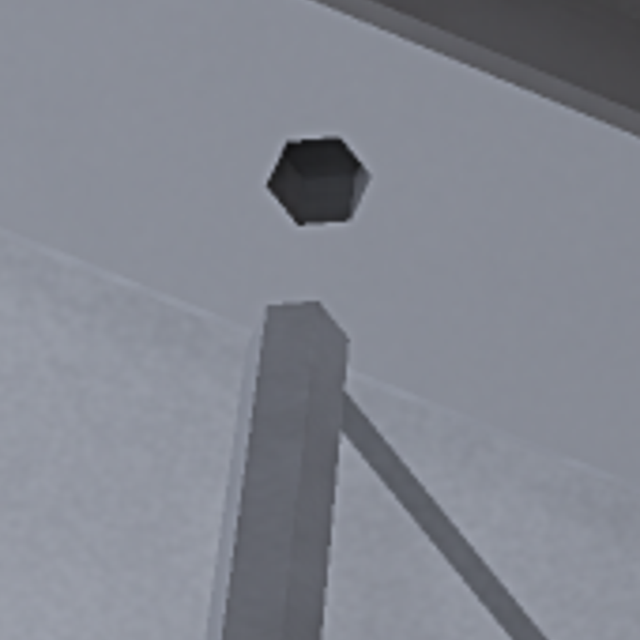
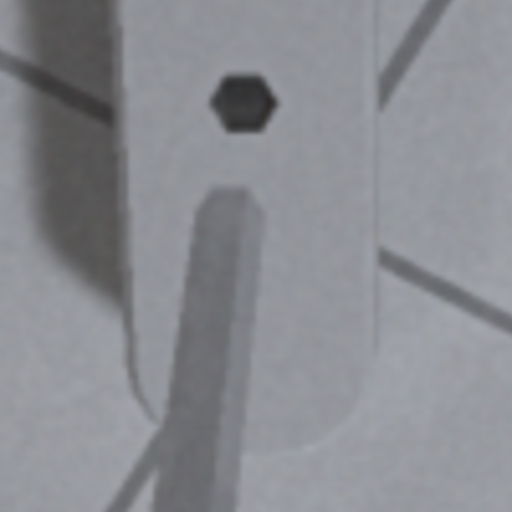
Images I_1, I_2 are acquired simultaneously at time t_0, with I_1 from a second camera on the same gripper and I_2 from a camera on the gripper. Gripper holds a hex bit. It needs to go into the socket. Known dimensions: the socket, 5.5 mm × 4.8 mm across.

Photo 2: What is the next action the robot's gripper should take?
It's lined up and straight, so slide it straight in.
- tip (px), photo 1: (298, 340)
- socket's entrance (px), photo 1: (319, 181)
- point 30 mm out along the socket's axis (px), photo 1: (288, 450)
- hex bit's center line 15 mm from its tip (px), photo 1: (280, 489)
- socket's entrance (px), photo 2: (243, 103)
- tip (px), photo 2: (230, 212)
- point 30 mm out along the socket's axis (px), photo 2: (221, 282)
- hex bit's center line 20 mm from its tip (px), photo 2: (213, 348)
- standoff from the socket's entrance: 18.8 mm
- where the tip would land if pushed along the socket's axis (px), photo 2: (243, 105)
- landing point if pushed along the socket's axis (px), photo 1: (316, 180)
